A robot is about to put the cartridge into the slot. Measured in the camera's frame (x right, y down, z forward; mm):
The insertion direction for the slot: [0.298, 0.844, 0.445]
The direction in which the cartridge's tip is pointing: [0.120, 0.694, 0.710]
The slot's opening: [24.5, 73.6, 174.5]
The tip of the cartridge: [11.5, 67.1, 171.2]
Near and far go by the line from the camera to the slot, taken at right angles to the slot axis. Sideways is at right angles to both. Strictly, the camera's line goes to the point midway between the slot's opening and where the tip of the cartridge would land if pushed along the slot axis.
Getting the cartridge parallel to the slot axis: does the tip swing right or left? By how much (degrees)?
6 deg right
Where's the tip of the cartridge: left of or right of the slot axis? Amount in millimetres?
10 mm left
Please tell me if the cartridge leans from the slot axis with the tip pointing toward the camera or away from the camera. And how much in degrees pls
20 deg away
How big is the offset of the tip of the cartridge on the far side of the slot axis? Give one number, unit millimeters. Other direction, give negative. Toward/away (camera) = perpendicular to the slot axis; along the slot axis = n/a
2
